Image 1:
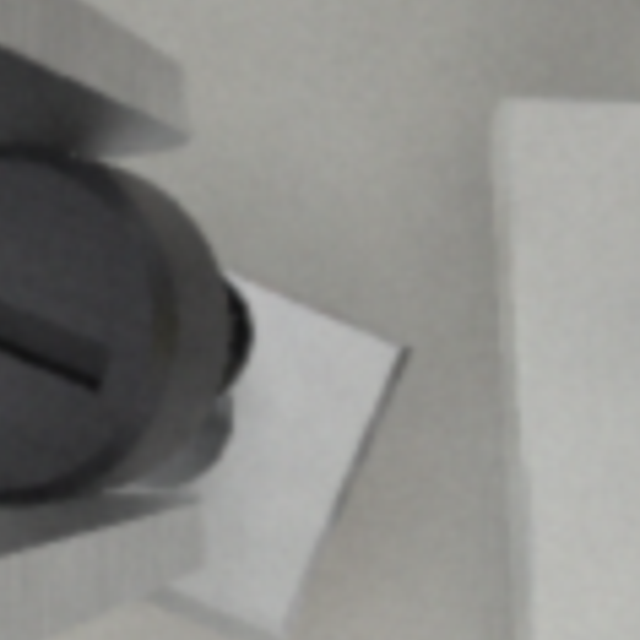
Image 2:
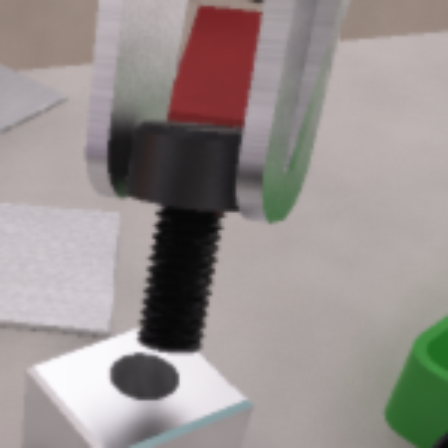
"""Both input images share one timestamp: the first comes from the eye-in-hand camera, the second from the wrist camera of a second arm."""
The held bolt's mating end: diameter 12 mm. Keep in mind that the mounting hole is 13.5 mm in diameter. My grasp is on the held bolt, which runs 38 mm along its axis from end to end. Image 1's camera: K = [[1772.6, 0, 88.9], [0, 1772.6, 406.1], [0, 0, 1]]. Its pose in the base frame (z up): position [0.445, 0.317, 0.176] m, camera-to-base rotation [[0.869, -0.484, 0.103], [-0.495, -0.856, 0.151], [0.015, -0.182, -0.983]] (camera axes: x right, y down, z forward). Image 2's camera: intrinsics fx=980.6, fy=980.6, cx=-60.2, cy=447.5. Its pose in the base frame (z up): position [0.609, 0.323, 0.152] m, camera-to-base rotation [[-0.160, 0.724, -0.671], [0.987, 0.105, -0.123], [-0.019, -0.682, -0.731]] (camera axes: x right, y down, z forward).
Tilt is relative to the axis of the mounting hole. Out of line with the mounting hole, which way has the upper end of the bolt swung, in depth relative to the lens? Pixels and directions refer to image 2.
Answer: Away from the lens

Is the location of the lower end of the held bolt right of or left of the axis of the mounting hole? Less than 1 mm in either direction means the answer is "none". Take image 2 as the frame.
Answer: Right

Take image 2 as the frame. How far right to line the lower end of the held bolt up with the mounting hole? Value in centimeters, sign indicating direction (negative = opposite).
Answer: -0.33

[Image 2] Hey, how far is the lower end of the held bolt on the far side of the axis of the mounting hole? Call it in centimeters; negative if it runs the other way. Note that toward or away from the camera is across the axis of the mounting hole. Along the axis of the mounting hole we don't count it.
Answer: -0.35

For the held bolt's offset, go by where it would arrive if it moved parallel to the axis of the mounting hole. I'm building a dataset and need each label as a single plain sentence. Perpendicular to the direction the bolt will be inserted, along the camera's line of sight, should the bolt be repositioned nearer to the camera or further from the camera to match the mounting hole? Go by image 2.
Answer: It should be repositioned further from the camera.

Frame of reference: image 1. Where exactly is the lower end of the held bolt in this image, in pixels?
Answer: (187, 334)

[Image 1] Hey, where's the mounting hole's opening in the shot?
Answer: (157, 412)

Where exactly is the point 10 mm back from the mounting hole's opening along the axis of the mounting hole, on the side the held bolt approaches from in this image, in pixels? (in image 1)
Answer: (163, 391)

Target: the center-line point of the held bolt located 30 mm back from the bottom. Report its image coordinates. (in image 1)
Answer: (44, 327)

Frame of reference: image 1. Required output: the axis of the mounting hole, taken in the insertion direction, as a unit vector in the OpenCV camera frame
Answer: [-0.02, 0.18, 0.98]

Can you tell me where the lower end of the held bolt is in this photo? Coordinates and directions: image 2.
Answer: (168, 345)

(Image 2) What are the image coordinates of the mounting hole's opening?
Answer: (144, 376)

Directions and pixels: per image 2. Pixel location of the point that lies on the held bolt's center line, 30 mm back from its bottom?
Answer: (196, 174)

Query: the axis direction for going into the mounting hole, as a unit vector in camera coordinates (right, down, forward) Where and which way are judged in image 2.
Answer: [0.02, 0.68, 0.73]

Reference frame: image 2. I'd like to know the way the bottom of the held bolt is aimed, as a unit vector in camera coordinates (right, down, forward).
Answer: [-0.07, 0.92, 0.38]

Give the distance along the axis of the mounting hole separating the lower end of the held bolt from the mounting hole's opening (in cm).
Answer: 1.15 cm

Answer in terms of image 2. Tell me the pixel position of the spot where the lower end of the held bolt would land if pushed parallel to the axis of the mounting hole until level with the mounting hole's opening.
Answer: (159, 391)

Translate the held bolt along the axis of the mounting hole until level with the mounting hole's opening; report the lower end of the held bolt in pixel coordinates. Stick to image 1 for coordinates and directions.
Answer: (178, 363)
